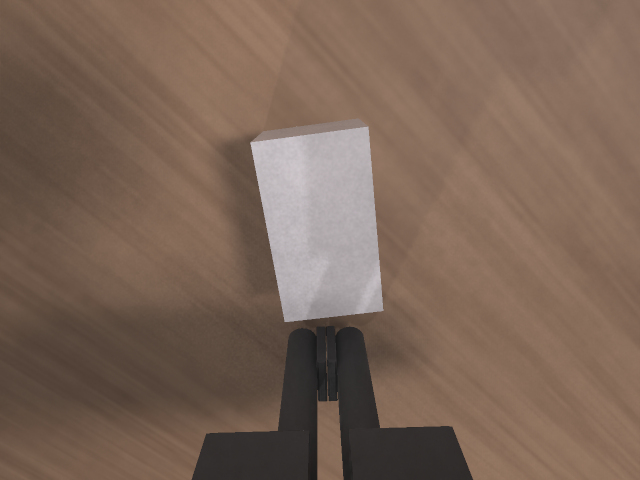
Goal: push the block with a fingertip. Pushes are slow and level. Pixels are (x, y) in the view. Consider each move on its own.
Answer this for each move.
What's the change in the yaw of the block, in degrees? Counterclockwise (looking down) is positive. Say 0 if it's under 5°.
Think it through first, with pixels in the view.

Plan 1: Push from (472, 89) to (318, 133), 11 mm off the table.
Center of mass: (322, 219)
Looking along the push, its line passes 19 mm right of the center of mass.
Pushing on the right turns it counterclockwise.
Answer: 37

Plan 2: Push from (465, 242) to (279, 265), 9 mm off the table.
Center of mass: (322, 219)
Looking along the push, its line passes 11 mm left of the center of mass.
Pushing on the left turns it clockwise.
Answer: -65

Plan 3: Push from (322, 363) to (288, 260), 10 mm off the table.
Center of mass: (322, 219)
Looking along the push, its line passes 10 mm left of the center of mass.
Pushing on the left turns it clockwise.
Answer: -14
